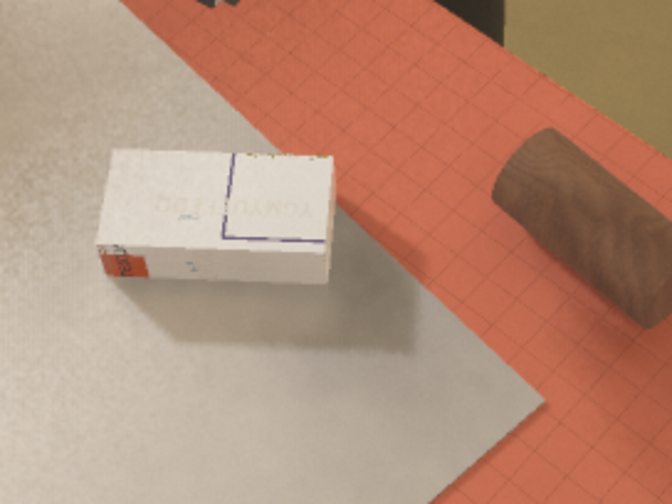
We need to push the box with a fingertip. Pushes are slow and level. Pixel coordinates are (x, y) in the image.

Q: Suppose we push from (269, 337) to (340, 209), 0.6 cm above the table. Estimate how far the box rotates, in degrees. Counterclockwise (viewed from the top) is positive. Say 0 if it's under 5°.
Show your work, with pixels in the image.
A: In the image, it goes mostly up.
The center of mass is at (219, 216). Projected to the push's height, it's at (221, 224).
The push's line passes right of the center of mass.
Pushing up, right of the center of mass, turns it counterclockwise.
Answer: 40
